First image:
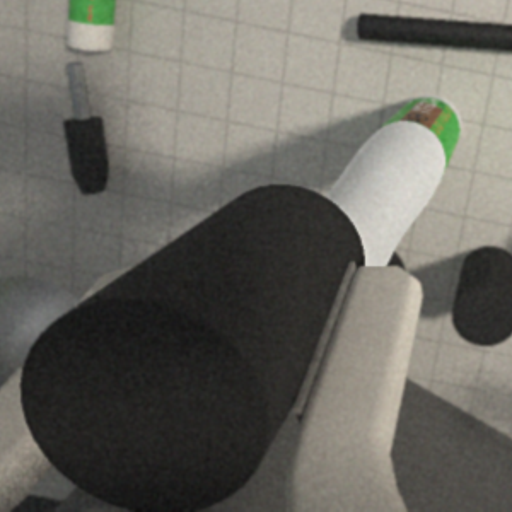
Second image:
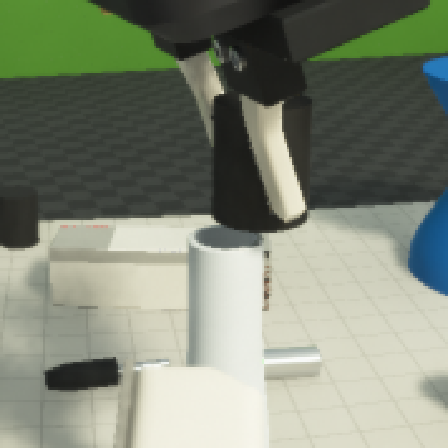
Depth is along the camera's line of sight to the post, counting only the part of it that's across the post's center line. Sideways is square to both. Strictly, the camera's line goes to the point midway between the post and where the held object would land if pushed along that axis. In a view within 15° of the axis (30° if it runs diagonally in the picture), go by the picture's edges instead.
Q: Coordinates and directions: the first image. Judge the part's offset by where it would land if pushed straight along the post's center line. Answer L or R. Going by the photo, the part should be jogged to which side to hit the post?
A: R

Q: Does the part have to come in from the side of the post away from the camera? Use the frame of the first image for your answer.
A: No

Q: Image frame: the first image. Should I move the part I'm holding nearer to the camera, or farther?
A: I should move it farther.

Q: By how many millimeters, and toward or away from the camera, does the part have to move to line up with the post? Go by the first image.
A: 6 mm away from the camera.
